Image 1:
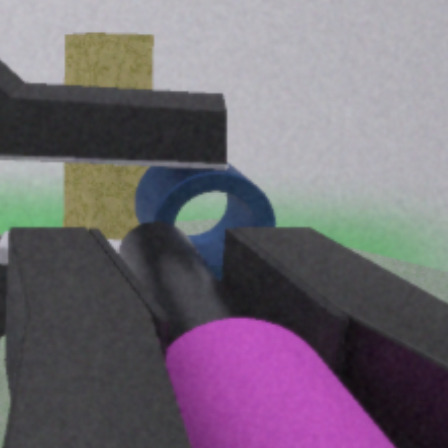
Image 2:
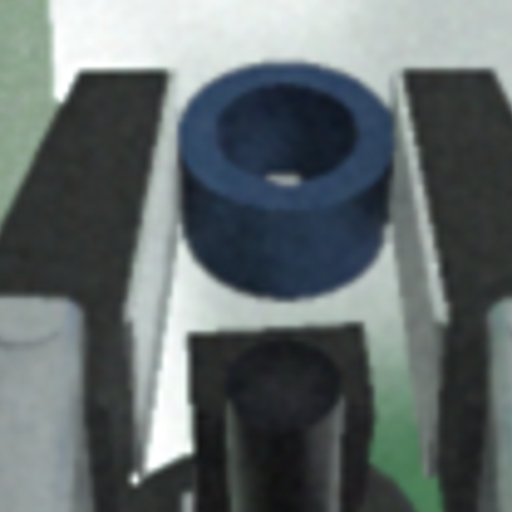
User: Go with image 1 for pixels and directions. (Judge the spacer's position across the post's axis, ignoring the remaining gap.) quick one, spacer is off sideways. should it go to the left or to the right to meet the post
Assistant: to the left
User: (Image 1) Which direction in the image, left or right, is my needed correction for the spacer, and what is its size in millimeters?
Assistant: Left, 11 mm
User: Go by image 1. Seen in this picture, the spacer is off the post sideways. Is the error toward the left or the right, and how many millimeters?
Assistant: Toward the right, 11 mm
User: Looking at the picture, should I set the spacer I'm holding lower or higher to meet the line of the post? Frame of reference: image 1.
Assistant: lower
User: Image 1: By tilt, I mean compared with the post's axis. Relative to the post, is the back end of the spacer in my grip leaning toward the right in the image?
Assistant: No
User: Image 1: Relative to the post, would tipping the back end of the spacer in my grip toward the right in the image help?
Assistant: Yes
